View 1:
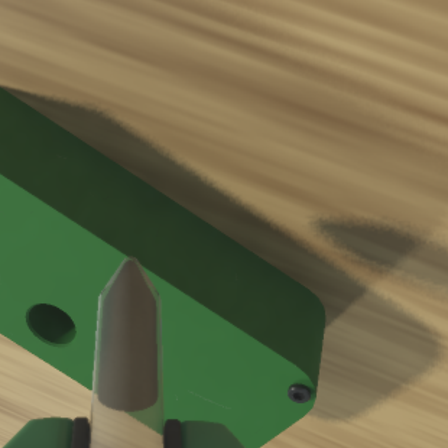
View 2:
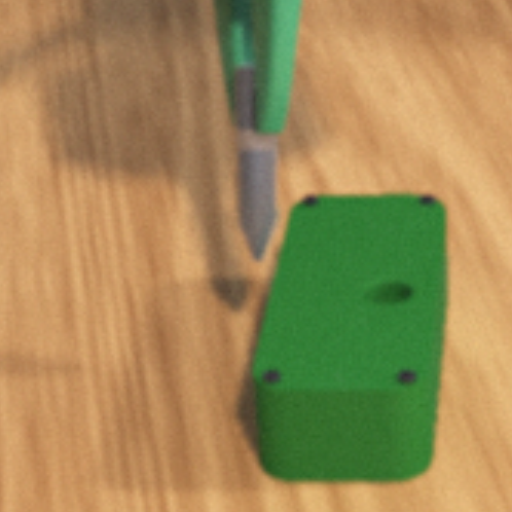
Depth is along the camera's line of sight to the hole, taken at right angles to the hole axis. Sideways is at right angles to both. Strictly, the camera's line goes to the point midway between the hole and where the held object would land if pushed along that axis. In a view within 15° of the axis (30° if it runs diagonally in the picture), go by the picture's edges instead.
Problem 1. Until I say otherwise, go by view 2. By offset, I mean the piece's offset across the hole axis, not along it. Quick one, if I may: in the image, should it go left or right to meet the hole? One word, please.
right
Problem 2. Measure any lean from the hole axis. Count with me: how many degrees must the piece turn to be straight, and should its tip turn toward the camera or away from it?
21 degrees, away from the camera.
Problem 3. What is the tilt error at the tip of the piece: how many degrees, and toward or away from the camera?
21° toward the camera
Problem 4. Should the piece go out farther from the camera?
No
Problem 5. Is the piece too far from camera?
Yes
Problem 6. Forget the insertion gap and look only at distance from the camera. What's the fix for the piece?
Move it toward the camera.
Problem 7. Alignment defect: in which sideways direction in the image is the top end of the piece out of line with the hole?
Right
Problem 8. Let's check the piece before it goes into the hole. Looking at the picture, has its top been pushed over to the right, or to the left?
Right
